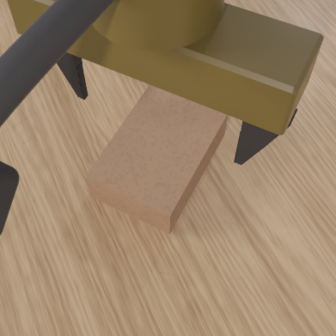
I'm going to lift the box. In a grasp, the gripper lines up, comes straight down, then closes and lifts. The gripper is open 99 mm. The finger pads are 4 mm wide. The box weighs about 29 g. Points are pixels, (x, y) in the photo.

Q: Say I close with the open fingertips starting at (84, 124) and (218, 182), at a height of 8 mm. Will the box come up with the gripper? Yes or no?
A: Yes
